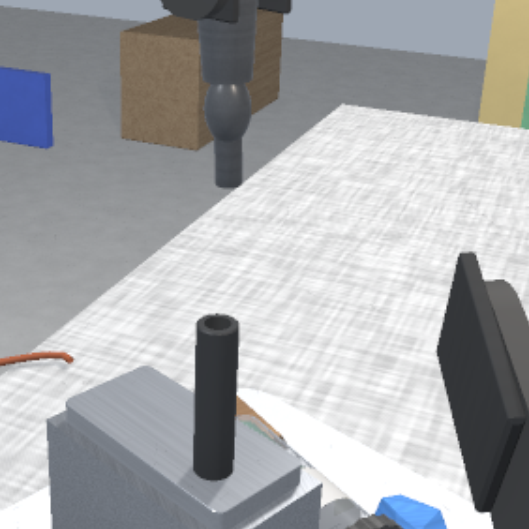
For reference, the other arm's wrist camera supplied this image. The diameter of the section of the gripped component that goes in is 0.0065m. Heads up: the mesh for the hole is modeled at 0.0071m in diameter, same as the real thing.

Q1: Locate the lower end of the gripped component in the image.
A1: (228, 183)
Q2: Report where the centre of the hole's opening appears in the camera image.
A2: (217, 323)
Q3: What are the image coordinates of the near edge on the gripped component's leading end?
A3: (228, 189)
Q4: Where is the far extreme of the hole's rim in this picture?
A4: (218, 316)
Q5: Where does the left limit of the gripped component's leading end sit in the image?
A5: (214, 183)
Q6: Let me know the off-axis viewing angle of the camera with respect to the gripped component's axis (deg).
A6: 67.4
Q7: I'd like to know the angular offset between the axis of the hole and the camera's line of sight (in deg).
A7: 61.5
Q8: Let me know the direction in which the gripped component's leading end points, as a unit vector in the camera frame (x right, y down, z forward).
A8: [0.01, 0.90, 0.43]
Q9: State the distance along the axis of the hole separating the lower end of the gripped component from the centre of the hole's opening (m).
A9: 0.0380
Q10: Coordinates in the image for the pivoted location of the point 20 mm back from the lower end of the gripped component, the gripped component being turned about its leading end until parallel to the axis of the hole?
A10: (231, 100)
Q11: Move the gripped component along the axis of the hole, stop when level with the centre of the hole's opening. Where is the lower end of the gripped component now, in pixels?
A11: (223, 326)
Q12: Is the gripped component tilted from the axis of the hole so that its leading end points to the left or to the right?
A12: right
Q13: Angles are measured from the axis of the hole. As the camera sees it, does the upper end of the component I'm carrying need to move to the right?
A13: Yes
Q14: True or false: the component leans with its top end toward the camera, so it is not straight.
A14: True
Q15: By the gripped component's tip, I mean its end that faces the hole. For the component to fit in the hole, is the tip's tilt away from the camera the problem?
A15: Yes
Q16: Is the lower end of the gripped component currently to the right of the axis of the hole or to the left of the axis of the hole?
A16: right
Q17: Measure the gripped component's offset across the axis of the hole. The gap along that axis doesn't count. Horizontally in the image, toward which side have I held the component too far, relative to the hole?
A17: The right.
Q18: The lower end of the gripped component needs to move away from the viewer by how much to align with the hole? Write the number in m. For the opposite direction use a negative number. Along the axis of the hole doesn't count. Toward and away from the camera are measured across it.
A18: 0.0014
